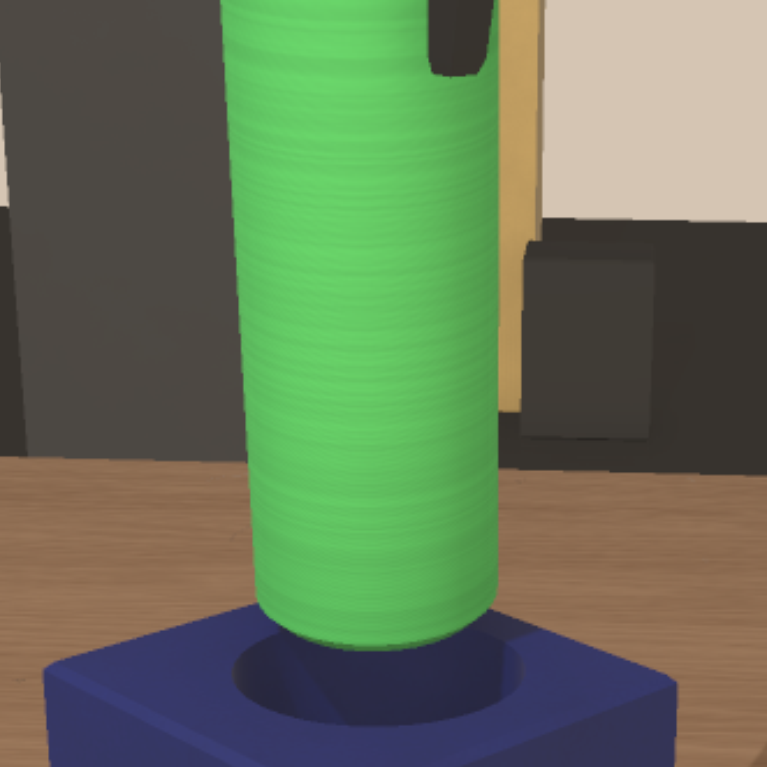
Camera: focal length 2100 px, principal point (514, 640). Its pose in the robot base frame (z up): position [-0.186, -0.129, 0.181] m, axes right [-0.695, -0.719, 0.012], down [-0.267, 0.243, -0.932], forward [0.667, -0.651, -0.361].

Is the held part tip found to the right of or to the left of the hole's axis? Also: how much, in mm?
left, 0.1 mm

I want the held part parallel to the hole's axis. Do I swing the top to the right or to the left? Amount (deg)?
right, 1 degree

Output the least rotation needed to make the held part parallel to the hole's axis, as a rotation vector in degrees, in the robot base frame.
[6, 6, 0]

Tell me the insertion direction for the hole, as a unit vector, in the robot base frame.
[0.00, 0.00, -1.00]

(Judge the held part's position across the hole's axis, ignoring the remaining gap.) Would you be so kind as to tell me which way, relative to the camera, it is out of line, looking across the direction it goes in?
Away from the camera

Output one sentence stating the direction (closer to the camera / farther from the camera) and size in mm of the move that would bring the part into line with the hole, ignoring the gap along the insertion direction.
Move it 14.6 mm closer to the camera.

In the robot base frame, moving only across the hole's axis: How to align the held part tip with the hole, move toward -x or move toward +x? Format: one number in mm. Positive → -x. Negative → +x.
+11.2

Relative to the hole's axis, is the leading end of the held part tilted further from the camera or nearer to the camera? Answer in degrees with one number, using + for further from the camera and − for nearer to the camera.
+8

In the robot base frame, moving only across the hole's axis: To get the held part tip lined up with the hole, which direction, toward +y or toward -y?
+y

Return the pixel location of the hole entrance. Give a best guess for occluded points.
(379, 668)

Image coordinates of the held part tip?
(377, 599)

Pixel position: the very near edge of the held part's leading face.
(378, 651)

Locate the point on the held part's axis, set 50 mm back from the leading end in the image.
(367, 234)

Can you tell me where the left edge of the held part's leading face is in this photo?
(272, 602)

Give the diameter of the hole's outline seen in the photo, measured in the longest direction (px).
292 px

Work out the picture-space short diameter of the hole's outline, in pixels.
109 px

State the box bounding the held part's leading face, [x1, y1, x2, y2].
[272, 552, 482, 651]

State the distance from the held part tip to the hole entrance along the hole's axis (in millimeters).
3.9 mm

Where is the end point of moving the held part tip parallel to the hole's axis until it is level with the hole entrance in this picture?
(377, 627)
